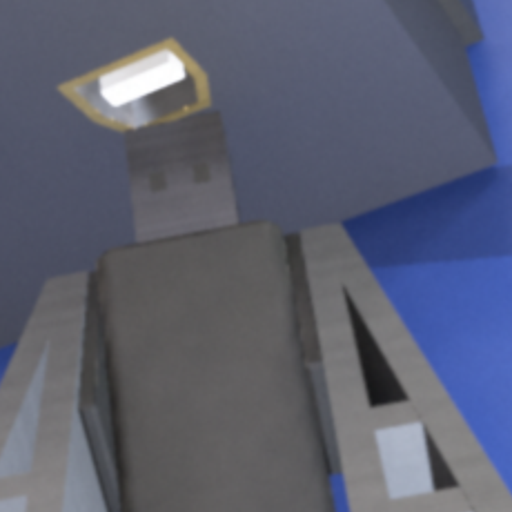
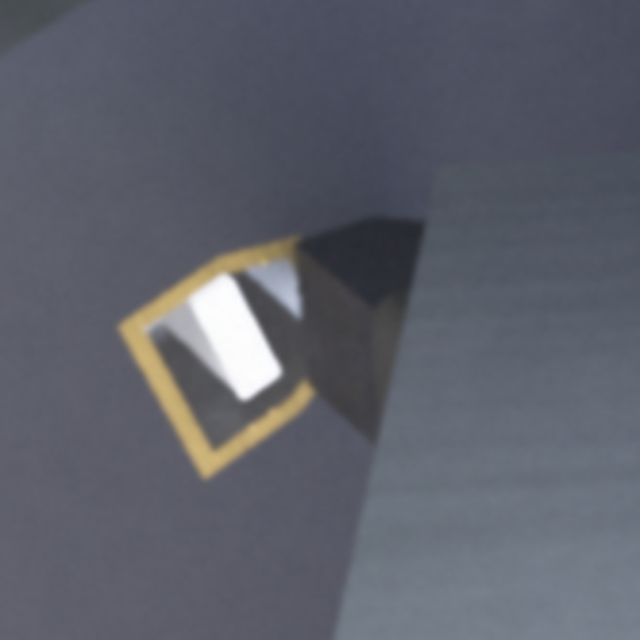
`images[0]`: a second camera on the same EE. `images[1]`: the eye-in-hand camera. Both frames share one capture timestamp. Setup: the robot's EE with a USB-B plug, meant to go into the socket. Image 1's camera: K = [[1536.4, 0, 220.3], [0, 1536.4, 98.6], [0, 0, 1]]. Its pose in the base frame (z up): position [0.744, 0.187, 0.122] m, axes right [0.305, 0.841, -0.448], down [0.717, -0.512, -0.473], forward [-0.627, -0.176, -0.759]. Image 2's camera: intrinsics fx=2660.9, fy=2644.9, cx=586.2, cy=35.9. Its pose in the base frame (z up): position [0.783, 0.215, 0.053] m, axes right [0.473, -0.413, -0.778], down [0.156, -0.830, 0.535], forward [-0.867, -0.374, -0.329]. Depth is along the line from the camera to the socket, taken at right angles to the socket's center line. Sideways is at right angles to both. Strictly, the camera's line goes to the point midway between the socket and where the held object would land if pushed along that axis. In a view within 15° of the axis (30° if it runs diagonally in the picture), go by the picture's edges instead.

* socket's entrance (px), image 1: (143, 92)
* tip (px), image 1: (178, 143)
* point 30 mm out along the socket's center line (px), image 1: (189, 440)
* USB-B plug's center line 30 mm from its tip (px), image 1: (228, 486)
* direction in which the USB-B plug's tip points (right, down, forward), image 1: [-0.13, -0.80, 0.58]
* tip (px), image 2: (363, 290)
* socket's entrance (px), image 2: (244, 346)
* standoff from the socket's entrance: 1.4 mm
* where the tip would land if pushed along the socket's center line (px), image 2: (349, 279)
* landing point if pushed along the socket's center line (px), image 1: (176, 129)
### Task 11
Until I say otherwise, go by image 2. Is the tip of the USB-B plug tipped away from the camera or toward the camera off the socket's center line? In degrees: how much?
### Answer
0.0 degrees
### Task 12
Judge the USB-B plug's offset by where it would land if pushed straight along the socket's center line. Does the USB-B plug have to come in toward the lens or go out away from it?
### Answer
in
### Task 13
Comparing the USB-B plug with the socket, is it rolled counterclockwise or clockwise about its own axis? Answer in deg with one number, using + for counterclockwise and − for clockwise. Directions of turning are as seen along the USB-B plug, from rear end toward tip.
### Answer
-18.5
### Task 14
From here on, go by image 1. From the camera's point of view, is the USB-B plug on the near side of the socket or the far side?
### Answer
The far side.
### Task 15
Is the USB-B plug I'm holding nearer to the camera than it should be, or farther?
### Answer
It's farther than it should be.
